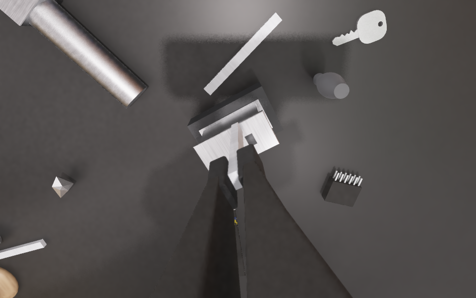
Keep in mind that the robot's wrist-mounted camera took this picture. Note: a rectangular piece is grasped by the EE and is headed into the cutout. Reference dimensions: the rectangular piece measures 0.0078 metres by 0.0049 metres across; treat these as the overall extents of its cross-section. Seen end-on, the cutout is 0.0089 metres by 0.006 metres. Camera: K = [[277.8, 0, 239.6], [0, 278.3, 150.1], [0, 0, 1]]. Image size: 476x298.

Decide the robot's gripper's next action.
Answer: Tilt the rectangular piece's rear end 4 deg farther from the camera, pivoting on its tip. Turn it 3 deg counterclockwise, as seen from its rear end. Move the rectangular piece 8.8 mm right and 10.6 mm farther from the camera. Then slide it straight in.
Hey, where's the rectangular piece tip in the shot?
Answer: (237, 128)
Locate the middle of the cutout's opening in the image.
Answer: (250, 140)
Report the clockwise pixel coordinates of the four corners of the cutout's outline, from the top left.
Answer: (244, 136), (251, 133), (257, 143), (250, 147)
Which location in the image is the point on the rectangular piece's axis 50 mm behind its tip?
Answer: (237, 151)
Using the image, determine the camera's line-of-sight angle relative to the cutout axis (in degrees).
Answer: 21 deg
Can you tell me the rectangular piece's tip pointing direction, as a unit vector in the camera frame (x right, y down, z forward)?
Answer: [-0.01, -0.32, 0.95]
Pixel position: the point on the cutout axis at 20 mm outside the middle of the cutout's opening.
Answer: (252, 150)
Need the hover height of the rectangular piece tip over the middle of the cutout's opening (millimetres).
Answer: 1.7 mm
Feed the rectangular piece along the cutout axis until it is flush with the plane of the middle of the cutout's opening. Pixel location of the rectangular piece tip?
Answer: (236, 127)
